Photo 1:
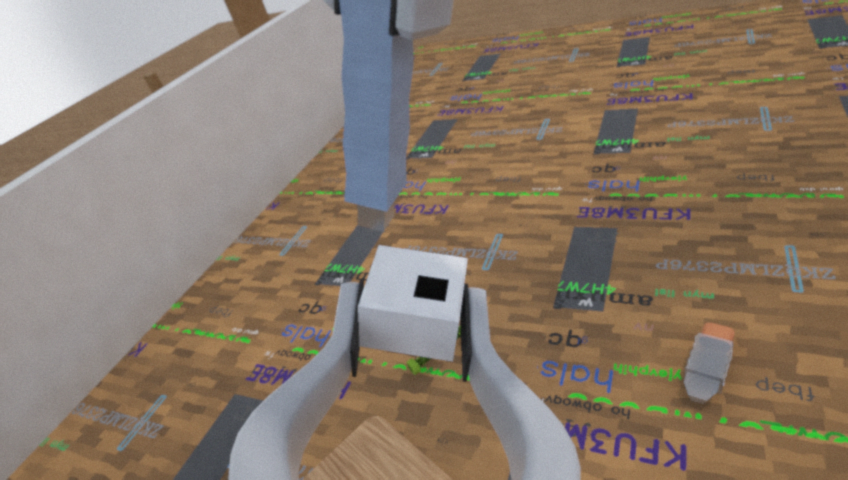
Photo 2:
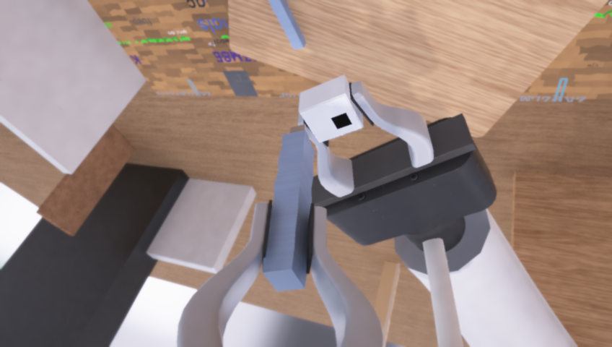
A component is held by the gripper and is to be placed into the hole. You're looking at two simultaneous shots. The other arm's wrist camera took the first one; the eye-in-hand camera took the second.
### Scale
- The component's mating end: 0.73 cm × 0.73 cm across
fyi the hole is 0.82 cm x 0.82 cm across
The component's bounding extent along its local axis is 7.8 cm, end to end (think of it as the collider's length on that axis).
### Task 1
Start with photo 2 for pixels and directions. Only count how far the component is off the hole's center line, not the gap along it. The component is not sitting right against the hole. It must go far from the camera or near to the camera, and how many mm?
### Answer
Far from the camera, by 2.0 mm.
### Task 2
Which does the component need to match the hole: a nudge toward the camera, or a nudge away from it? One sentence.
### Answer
It needs a nudge away from the camera.
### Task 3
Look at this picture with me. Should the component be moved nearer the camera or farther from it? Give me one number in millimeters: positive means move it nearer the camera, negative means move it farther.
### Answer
-2.0 mm
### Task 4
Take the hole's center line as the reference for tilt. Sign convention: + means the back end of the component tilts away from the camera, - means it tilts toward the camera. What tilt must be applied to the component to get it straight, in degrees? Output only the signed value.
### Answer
+2
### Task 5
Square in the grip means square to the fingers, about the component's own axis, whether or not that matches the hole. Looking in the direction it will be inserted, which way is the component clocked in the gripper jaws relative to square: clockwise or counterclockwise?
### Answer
Counterclockwise
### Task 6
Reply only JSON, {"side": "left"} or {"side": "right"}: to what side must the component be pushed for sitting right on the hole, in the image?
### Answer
{"side": "right"}
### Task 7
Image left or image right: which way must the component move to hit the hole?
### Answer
Image right
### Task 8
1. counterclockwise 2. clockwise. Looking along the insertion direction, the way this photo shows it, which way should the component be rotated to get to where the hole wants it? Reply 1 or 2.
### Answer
1
